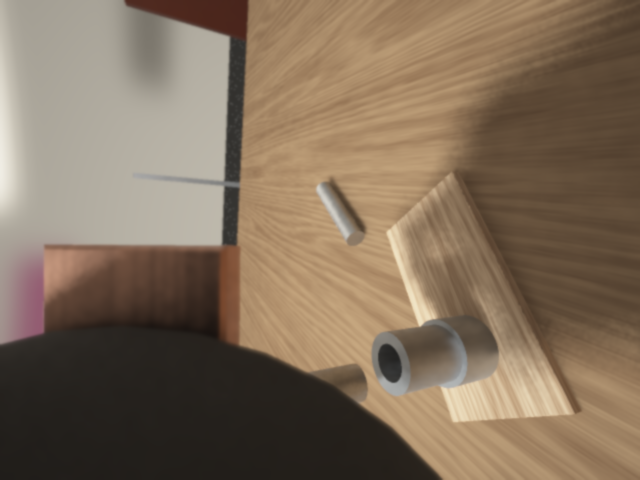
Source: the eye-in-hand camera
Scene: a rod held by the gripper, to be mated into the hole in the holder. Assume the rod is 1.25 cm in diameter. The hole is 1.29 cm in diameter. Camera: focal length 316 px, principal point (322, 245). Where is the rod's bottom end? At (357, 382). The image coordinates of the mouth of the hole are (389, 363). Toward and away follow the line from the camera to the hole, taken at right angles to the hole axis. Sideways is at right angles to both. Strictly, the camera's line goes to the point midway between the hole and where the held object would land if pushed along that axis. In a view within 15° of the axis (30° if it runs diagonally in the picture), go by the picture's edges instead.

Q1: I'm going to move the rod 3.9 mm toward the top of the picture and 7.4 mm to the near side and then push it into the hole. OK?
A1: Yes. It's already straight, so go ahead.
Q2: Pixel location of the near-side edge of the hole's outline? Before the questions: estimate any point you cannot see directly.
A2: (400, 360)
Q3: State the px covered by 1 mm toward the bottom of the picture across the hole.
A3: 3.1
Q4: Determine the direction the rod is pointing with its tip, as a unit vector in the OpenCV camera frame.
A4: [0.89, 0.01, 0.45]
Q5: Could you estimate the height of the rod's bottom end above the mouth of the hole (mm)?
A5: 9.8 mm
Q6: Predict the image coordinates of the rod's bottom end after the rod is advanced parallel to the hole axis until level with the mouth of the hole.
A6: (380, 377)
